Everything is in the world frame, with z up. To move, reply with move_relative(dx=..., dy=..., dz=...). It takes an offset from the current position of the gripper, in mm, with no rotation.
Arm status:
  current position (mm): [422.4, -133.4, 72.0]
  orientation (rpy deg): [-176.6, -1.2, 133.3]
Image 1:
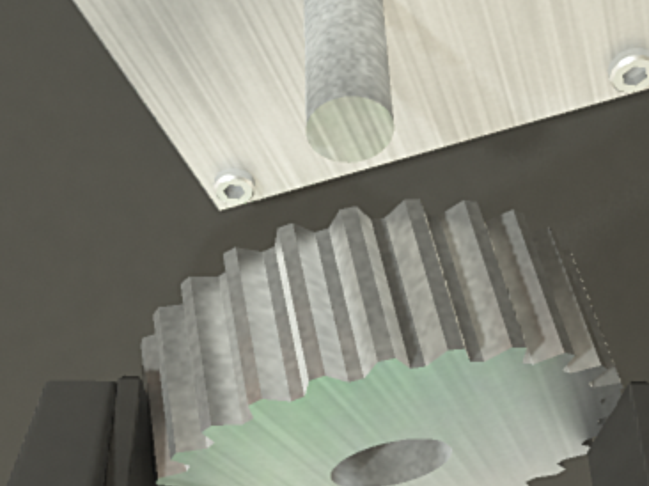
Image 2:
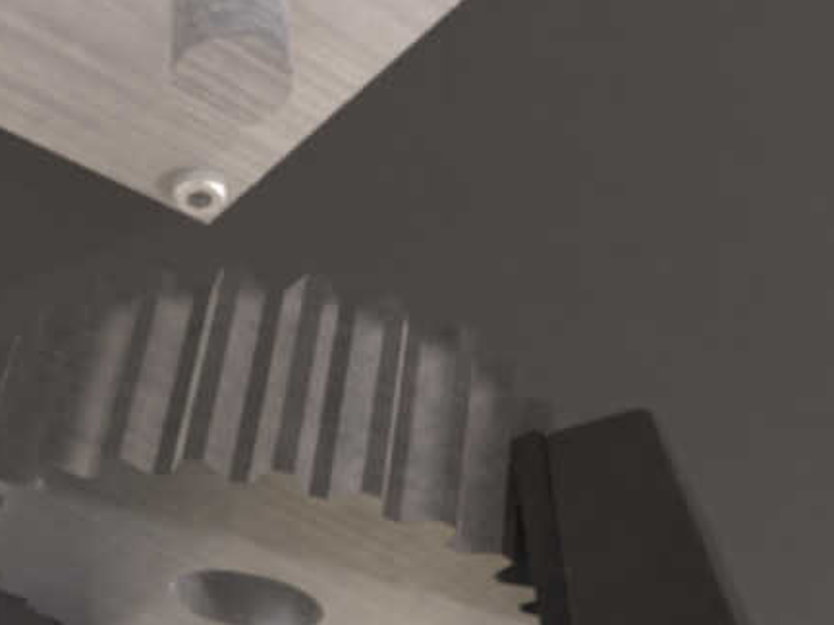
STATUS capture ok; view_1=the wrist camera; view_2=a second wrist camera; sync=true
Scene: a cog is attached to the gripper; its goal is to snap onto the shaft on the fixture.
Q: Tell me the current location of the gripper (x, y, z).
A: [422.4, -133.4, 72.0]

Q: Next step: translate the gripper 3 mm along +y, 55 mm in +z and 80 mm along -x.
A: move_relative(dx=-80.0, dy=3.0, dz=55.0)

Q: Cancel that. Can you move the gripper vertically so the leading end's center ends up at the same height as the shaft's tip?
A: move_relative(dx=0.0, dy=0.0, dz=-32.0)
